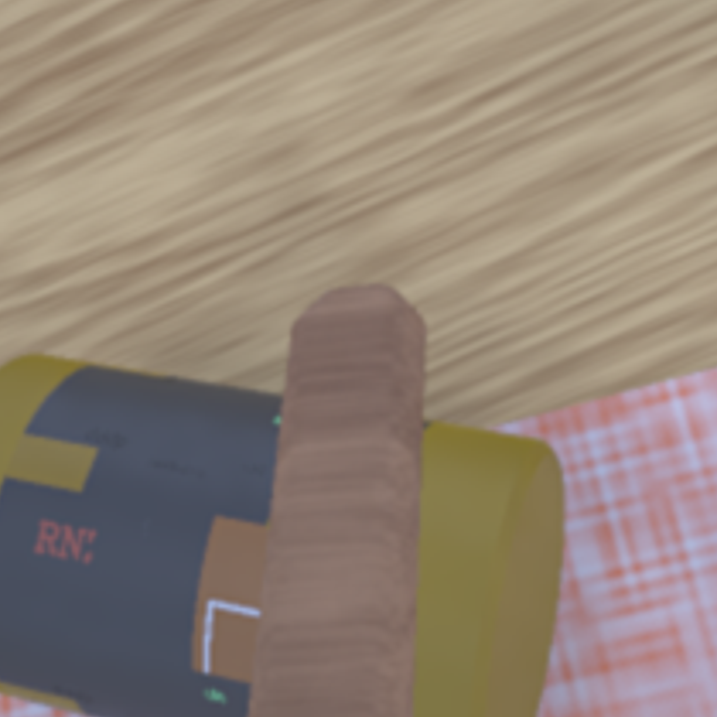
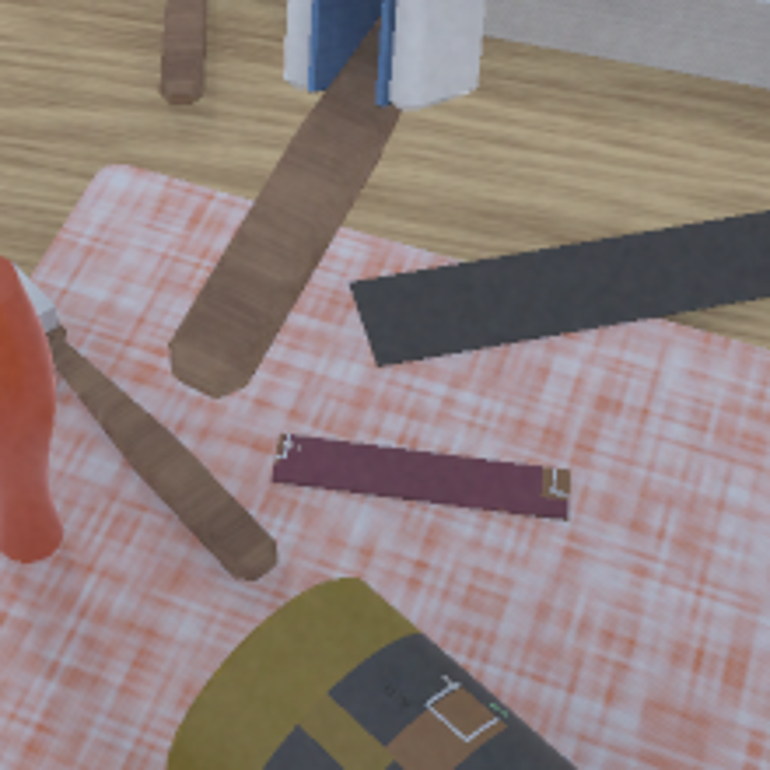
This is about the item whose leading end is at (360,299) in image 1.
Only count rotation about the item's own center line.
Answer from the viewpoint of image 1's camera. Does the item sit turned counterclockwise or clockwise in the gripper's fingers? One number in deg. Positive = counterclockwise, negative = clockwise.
+15.0
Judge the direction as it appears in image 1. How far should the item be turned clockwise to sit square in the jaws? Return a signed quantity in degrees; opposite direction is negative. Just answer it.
+15.0
